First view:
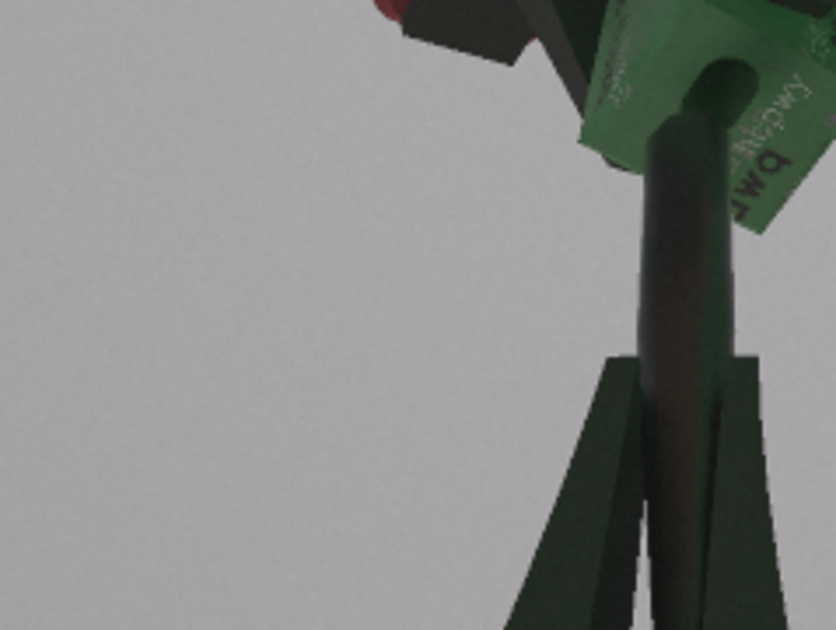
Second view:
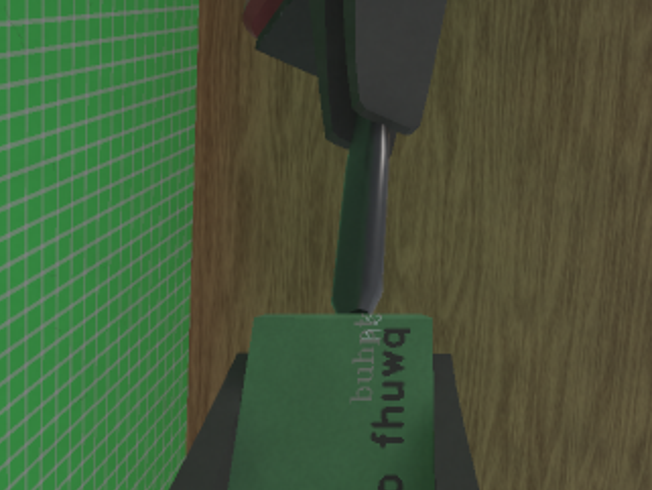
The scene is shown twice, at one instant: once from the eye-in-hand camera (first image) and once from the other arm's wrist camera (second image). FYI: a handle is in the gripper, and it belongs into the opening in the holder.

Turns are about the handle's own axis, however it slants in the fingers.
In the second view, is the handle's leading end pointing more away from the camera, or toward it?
toward

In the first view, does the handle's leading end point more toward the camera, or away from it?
away

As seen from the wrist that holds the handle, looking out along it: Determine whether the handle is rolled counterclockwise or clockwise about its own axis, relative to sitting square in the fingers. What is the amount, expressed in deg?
counterclockwise, 13°

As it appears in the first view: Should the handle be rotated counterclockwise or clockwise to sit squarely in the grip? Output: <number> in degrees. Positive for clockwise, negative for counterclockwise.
13
